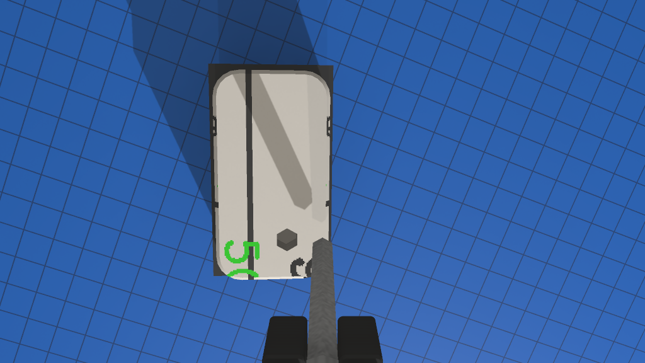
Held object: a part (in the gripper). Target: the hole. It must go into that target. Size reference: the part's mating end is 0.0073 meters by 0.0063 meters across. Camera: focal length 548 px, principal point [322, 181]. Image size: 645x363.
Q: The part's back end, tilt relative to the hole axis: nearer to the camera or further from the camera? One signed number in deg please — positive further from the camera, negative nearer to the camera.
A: 3

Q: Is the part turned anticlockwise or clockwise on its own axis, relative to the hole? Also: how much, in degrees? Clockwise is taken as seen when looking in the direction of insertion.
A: 1° anticlockwise

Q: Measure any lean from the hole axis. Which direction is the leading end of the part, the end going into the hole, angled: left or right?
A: right

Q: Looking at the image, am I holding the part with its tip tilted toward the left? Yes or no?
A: No

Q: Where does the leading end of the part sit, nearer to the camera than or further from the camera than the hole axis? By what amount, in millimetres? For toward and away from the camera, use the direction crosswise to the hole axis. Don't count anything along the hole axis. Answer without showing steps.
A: 3 mm further

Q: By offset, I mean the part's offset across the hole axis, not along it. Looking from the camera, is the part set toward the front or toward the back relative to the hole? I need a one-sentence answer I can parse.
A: It is set toward the back.

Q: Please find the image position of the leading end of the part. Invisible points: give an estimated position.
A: [322, 247]

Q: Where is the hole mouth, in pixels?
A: [287, 239]

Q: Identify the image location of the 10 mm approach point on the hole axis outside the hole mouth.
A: [288, 248]

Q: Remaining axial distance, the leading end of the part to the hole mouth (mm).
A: 8 mm

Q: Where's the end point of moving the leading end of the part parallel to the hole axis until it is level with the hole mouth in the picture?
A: [320, 240]

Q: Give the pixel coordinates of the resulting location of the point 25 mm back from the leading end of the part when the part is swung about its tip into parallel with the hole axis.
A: [331, 273]
